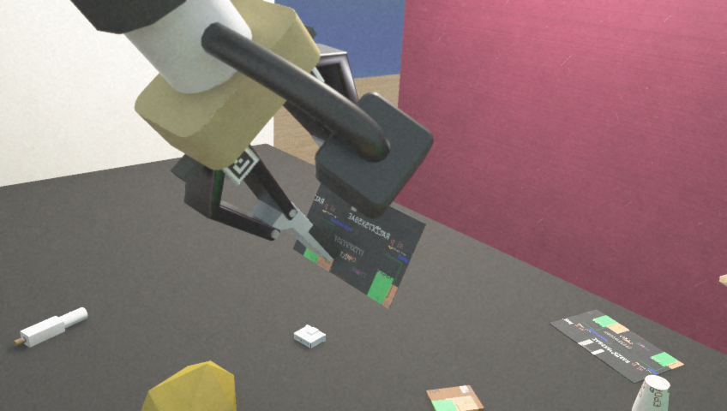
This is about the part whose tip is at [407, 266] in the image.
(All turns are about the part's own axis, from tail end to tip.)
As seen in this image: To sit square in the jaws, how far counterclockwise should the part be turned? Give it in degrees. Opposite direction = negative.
-23
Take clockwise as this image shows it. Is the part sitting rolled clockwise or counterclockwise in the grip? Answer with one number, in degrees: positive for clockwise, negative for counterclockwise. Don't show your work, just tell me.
-23
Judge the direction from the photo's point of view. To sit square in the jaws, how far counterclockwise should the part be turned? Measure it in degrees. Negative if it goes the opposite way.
-23
